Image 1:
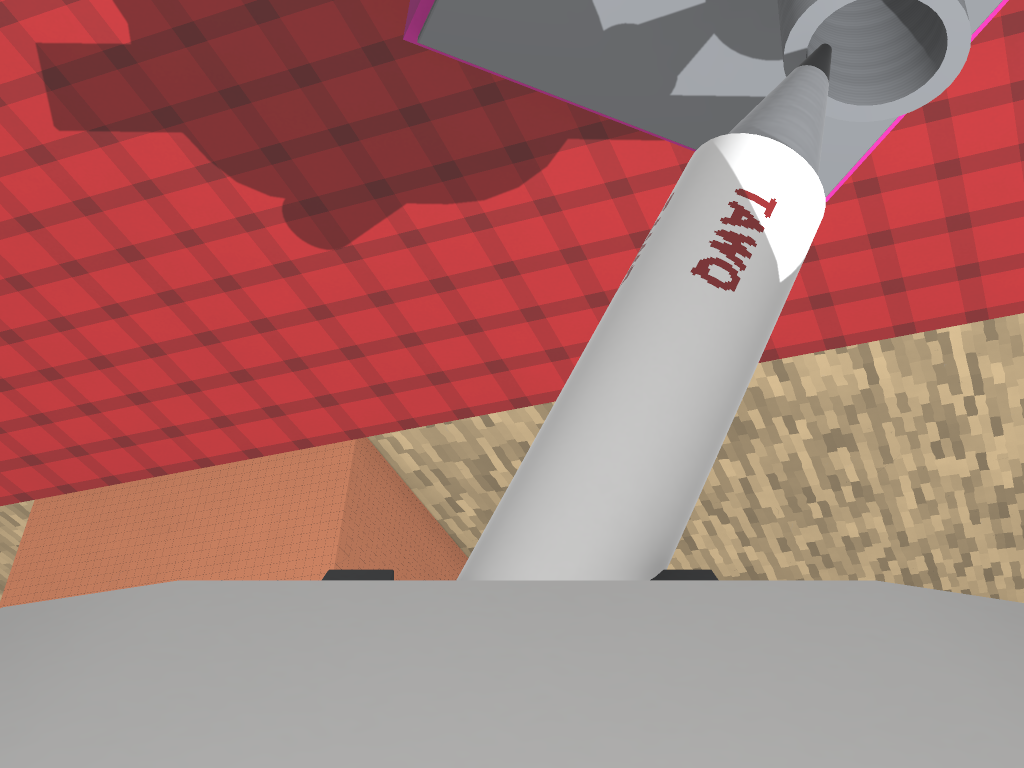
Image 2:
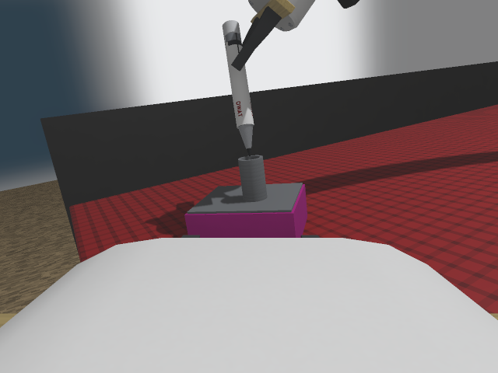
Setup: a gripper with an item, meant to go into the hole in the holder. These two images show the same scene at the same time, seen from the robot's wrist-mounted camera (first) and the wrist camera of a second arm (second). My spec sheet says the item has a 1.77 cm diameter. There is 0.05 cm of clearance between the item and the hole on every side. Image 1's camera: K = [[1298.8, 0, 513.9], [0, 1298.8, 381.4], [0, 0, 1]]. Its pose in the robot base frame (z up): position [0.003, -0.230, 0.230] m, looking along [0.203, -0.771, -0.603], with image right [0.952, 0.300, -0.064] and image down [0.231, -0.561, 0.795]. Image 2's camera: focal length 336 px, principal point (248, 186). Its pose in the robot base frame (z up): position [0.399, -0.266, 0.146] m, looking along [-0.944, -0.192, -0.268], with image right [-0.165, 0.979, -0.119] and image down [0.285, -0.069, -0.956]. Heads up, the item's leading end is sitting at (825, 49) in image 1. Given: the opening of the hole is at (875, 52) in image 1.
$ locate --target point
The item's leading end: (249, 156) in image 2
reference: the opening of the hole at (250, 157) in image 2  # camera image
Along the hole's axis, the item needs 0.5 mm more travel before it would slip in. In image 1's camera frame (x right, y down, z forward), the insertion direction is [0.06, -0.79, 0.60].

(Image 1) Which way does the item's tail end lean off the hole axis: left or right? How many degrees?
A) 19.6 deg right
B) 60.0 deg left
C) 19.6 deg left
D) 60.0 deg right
C
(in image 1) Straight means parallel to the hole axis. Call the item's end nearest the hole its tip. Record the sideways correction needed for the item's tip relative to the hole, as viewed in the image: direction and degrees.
Left, 19.6°
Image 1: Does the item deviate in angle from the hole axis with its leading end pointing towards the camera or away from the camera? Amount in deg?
Away, 7.7 deg
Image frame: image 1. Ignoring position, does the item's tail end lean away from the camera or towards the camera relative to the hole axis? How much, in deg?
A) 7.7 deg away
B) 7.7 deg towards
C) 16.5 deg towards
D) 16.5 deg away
B
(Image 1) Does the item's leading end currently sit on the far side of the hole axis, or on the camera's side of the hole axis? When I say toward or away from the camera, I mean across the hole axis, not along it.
Camera's side
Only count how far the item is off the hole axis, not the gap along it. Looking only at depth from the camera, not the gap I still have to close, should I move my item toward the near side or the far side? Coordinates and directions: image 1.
Toward the far side.
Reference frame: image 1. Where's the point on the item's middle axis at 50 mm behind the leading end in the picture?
(701, 297)
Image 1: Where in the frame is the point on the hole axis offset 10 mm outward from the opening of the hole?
(883, 101)
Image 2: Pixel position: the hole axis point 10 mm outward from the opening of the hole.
(249, 147)
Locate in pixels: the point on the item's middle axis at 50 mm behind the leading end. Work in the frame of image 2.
(242, 108)
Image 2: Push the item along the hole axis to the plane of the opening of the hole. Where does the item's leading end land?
(249, 156)
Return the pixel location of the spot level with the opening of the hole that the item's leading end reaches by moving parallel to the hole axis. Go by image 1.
(825, 47)
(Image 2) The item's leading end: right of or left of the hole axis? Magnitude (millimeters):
Left, 0.3 mm
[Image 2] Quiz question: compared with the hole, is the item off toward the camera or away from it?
Away from it
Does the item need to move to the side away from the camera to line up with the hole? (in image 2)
No
